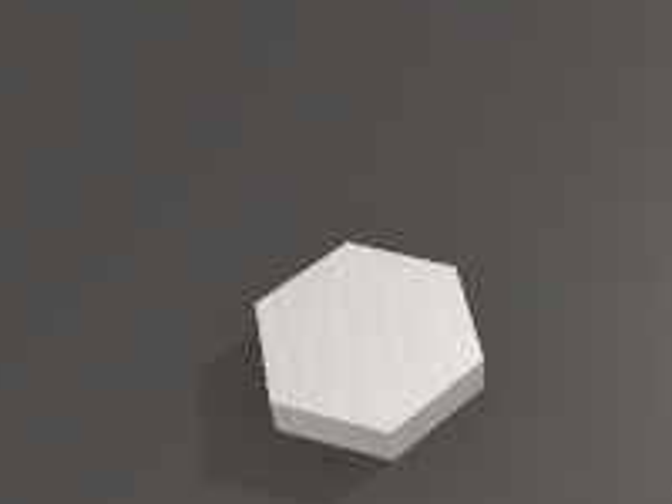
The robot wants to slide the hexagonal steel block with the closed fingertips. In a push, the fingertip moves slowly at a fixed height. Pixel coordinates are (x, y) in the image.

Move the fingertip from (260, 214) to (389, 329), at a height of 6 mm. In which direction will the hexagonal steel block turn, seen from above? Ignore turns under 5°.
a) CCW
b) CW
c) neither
b
